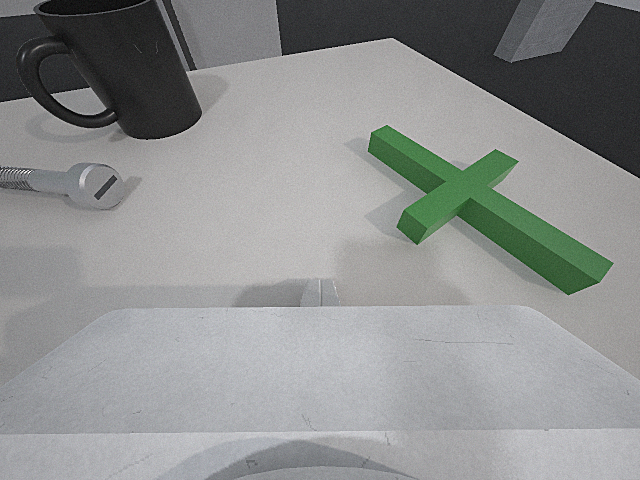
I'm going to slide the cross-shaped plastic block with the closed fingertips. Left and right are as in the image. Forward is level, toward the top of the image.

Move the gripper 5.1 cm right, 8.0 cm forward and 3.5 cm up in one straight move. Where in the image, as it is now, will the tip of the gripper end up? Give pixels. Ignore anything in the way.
[403, 137]

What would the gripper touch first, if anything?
Nothing

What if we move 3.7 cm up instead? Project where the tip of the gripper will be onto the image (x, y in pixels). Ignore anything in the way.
[319, 245]

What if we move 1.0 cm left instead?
[302, 282]

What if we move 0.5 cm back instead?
[320, 290]
